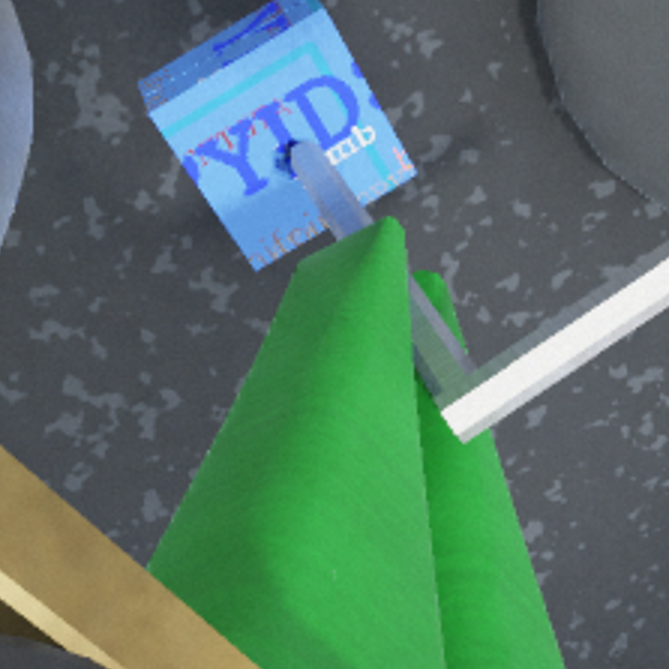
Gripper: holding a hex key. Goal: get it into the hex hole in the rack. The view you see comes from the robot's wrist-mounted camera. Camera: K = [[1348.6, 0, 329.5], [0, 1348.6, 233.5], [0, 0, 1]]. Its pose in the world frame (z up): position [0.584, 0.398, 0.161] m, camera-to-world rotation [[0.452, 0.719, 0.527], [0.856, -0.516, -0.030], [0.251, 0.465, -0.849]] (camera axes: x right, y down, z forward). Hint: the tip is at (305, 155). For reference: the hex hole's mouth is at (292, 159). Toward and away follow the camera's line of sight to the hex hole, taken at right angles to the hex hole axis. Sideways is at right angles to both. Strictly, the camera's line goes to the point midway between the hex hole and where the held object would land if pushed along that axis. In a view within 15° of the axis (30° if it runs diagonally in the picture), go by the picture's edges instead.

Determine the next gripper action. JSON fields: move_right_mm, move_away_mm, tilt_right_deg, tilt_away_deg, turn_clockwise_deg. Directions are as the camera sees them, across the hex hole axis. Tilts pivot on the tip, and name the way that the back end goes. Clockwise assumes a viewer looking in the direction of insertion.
{"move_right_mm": -1.7, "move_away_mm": 0.3, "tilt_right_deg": -1, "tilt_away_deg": 6, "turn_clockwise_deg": 3}

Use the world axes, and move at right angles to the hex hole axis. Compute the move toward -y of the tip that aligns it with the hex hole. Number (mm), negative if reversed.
1.7

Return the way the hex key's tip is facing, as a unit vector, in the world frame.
[0.10, -0.03, -0.99]

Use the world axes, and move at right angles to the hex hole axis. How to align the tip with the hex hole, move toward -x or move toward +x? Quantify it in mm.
0.2 mm +x

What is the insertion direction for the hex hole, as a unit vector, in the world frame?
[0.00, 0.00, -1.00]

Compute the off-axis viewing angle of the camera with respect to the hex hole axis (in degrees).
28

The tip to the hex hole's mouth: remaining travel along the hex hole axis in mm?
1.2 mm

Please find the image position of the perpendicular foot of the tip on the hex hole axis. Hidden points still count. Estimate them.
(294, 163)

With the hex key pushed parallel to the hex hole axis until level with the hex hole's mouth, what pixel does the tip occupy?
(302, 151)
